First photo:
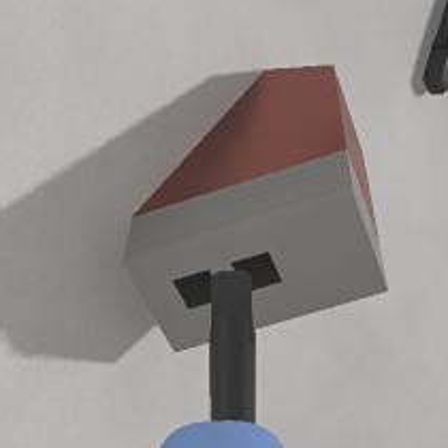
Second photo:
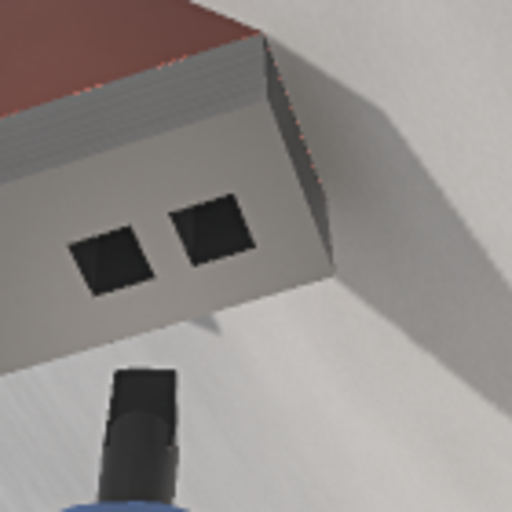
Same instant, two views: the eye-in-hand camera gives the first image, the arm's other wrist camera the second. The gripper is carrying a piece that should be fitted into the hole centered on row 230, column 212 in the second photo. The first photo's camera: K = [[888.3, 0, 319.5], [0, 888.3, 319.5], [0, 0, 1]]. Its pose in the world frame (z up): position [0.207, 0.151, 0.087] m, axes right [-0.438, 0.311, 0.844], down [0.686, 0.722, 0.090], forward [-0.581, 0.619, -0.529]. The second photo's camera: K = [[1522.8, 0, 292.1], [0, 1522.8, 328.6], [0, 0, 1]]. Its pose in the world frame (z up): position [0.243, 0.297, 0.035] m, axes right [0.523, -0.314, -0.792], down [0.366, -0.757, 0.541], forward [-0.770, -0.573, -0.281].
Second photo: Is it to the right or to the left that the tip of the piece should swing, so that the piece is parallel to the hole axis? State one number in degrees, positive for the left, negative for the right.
2
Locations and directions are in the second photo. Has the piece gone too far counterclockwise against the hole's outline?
No
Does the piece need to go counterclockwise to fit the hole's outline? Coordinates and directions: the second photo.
Yes
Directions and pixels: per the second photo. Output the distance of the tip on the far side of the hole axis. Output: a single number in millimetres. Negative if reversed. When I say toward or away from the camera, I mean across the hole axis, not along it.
9.8
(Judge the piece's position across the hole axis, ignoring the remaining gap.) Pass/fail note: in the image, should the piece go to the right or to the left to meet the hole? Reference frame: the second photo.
To the right
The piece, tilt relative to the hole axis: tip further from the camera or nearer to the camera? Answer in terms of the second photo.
Further
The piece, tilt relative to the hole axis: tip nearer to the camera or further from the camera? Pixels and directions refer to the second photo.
Further
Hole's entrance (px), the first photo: x=198, y=289
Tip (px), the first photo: x=231, y=278
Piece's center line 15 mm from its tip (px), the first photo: x=232, y=359
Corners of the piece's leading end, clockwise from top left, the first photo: x=219, y=270, x=243, y=270, x=243, y=286, x=220, y=287
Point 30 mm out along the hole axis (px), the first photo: x=186, y=430
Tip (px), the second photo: x=148, y=384
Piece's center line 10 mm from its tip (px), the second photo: x=141, y=447
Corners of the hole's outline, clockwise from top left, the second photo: x=168, y=213, x=233, y=192, x=256, y=247, x=192, y=267
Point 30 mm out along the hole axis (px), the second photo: x=214, y=450
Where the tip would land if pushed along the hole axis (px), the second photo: x=151, y=317
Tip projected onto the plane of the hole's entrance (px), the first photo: x=233, y=238
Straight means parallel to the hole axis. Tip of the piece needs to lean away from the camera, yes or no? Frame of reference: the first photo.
Yes
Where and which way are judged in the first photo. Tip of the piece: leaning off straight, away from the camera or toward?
Toward
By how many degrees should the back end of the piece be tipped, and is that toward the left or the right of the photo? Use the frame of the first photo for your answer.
2°, toward the left.
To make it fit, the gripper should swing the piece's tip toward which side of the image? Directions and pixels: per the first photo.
Right
